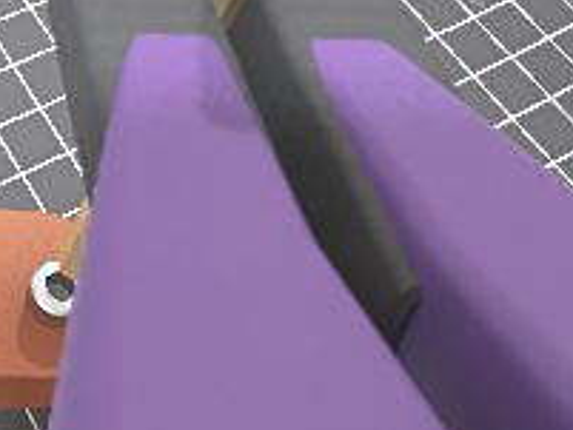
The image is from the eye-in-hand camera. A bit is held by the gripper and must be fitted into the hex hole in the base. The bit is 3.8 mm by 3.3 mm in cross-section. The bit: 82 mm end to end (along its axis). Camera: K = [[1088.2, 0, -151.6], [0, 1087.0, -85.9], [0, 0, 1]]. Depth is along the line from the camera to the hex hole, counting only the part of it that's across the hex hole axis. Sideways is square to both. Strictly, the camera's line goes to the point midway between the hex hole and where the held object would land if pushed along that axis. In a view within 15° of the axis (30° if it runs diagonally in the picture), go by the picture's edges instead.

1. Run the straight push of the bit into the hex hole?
Yes. It's lined up and straight, so push it straight in.
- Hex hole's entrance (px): (60, 286)
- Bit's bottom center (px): (71, 264)
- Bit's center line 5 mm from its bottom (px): (79, 249)
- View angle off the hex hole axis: 21.1 deg
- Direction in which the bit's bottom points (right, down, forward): [-0.02, 0.60, 0.80]
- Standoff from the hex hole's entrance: 8 mm
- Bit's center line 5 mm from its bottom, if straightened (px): (79, 249)
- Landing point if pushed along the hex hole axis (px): (60, 285)
